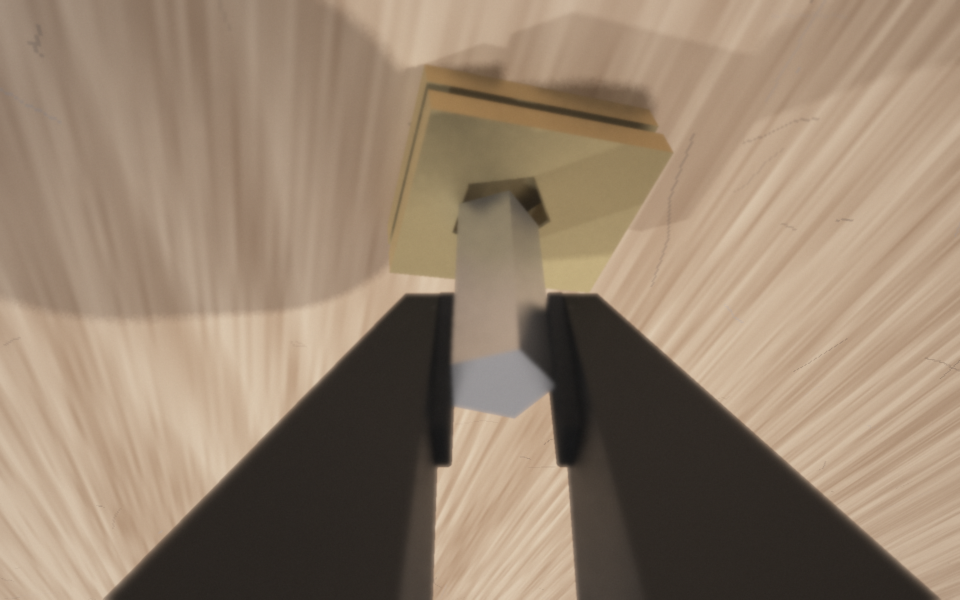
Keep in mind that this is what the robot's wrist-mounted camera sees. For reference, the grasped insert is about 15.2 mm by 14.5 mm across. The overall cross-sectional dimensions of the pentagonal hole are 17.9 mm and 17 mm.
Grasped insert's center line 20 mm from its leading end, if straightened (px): [512, 308]
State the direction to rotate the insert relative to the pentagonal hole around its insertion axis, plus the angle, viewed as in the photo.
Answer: clockwise, 16°
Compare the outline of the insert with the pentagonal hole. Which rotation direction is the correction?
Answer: Clockwise
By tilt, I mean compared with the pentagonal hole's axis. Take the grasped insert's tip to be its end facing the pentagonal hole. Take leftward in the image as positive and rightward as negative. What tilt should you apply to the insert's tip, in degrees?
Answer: 6°
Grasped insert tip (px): [494, 225]
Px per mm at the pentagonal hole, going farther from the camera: 4.1
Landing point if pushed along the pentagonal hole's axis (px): [493, 220]
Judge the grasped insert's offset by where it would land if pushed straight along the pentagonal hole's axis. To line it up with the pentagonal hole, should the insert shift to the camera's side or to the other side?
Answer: the camera's side
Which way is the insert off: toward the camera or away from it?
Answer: Away from the camera, 0.9 mm.
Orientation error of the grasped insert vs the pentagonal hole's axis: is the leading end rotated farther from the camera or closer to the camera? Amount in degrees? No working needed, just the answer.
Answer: 7° farther
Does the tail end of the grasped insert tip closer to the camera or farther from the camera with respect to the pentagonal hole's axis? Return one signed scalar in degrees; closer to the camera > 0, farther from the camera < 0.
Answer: 7
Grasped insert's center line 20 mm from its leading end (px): [496, 300]
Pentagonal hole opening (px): [501, 214]
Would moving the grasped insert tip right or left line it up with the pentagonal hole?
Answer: Right
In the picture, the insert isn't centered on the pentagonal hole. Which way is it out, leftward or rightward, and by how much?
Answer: Leftward, 1.7 mm
